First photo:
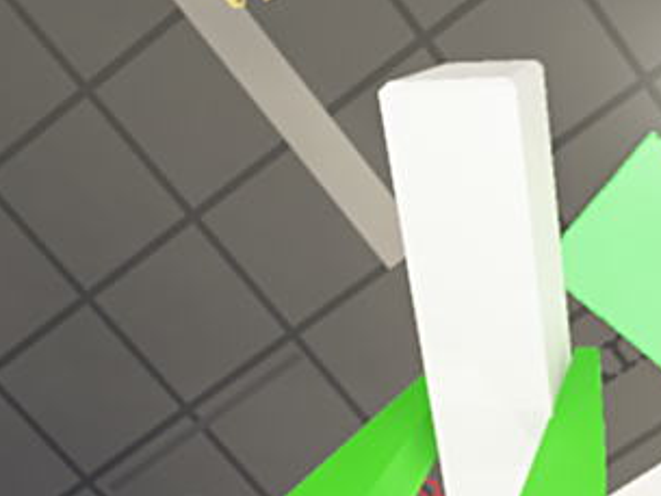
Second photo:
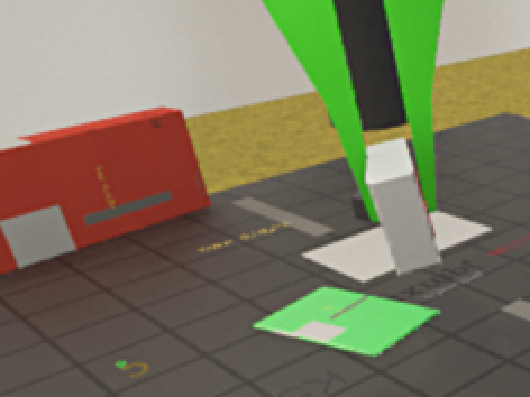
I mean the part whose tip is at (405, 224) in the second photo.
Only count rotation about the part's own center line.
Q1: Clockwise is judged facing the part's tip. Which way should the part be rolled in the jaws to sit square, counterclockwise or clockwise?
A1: clockwise
